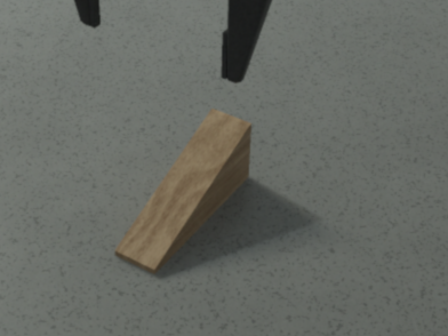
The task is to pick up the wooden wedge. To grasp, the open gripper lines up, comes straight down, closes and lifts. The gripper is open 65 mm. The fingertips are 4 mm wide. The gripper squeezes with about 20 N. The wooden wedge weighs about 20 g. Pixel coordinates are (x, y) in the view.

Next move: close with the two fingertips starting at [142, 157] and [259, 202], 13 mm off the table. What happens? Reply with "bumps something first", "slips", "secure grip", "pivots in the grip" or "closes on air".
secure grip
